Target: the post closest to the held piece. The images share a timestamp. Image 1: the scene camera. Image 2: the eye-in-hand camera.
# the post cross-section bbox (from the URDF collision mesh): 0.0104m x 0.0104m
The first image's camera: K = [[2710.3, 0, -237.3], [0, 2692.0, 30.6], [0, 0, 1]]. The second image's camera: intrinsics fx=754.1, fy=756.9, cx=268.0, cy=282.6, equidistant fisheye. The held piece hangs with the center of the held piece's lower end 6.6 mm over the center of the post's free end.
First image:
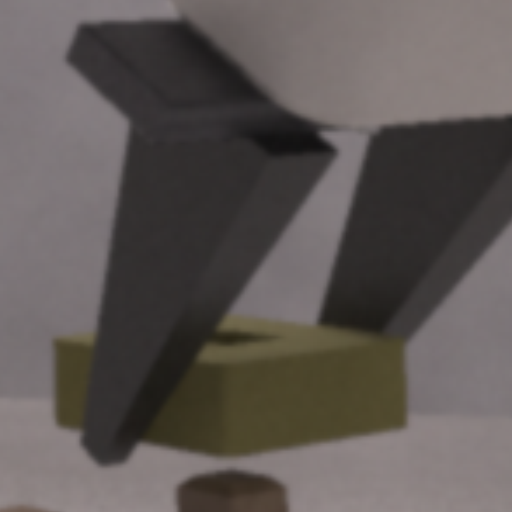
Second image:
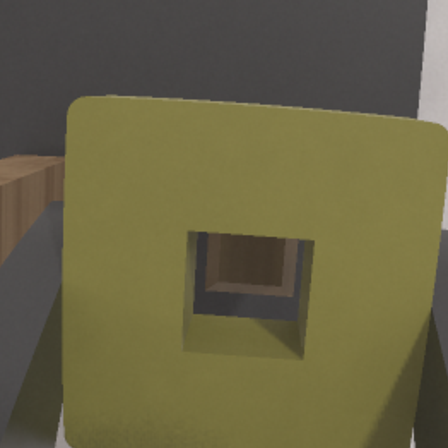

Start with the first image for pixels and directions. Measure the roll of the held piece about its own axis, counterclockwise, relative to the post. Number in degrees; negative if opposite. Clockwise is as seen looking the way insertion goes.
0
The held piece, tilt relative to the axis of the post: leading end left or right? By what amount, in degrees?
0°
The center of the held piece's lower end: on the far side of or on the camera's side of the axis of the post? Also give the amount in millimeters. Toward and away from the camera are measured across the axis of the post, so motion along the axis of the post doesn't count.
0 mm
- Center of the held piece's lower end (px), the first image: (229, 427)
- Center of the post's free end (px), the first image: (231, 475)
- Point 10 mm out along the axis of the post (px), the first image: (230, 401)
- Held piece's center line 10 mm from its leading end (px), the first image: (227, 353)
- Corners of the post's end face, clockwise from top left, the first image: (192, 475), (232, 468), (271, 476), (231, 483)
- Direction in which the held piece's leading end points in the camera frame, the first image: [0.03, 1.00, 0.03]
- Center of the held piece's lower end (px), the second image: (249, 266)
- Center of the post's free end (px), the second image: (252, 253)
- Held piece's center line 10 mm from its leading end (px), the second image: (247, 291)
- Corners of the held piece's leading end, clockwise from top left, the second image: (97, 94), (424, 119), (387, 423), (89, 401)
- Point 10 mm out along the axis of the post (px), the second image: (250, 274)
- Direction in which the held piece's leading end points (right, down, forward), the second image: [-0.01, -0.25, 0.97]
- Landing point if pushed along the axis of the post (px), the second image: (249, 253)
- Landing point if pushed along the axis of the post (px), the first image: (230, 476)
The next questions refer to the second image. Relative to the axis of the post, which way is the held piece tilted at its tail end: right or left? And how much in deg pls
0°
